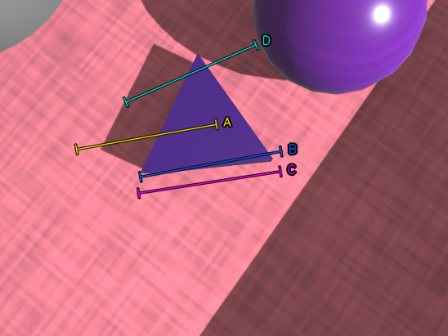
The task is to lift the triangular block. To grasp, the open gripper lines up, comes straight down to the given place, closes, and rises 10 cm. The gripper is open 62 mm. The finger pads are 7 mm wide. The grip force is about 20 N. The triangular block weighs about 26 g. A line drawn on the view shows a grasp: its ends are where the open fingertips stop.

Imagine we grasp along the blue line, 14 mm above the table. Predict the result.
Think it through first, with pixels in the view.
Open fingertips: (140, 176) and (281, 151)
Way in: clear.
The fingers overlap it by 7 mm from their tips.
Width at the pads: 54 mm
Once gripped, the pads press on it head-on.
Weight: about 26 g
Center of mass: (206, 130), 16 mm horizontally from the middle of where it's gripped
The pads can hold that.
Answer: It's held firmly, and lifts cleanly.
